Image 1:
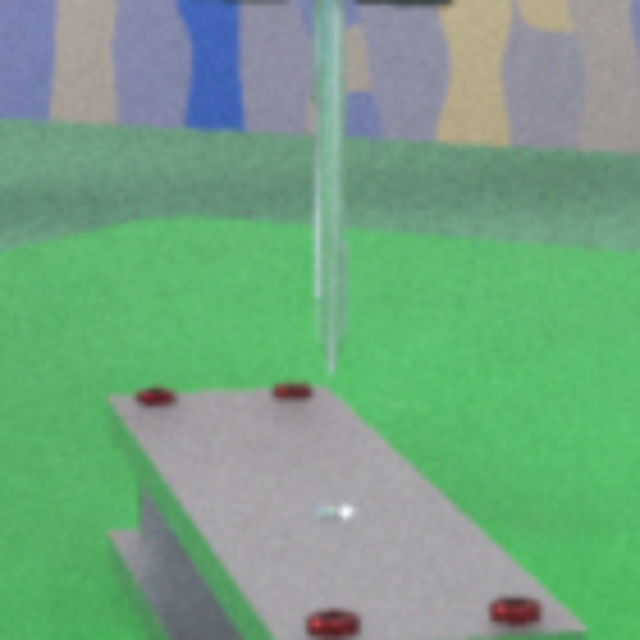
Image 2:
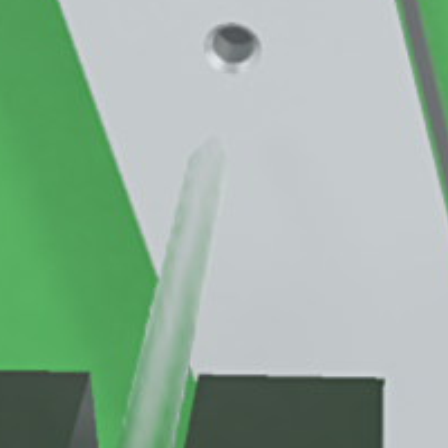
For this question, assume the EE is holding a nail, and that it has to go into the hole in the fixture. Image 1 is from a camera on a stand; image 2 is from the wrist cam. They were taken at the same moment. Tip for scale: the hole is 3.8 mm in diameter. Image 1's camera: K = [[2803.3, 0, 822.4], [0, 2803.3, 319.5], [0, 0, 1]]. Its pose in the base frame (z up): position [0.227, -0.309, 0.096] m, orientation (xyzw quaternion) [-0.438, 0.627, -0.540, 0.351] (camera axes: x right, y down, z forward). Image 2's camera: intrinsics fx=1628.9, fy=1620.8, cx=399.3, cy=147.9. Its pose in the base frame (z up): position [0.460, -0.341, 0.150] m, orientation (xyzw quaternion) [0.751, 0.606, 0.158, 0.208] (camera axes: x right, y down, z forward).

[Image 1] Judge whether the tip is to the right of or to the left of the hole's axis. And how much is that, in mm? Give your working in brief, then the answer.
Tip at (332, 372), hole at (332, 512)
Gap along the axis ≈ 15.4 mm
Pushed straight in, it lands at (331, 512)
Its miss has a component of 1.0 px left
Scale that way ≈ 9.39 px/mm
Offset = 1.0 / 9.39 = 0.1 mm
Answer: left, 0.1 mm
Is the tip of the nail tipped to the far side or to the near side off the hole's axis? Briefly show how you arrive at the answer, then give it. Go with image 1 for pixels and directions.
If it were straight, the nail would be seen about 79° from end-on
It's seen about 76° from end-on
Its back end leans 79 - 76 = 3° to the near side, so its tip points to the far side
Answer: far side
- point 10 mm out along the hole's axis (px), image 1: (333, 422)
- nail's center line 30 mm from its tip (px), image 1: (329, 94)
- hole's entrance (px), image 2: (232, 48)
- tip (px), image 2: (214, 137)
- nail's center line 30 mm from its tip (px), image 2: (166, 352)
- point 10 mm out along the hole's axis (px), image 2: (220, 103)
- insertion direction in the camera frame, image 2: [0.01, -0.50, 0.86]
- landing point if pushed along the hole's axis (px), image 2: (233, 50)
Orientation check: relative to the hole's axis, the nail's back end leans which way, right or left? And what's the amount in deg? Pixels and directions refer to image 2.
0 degrees
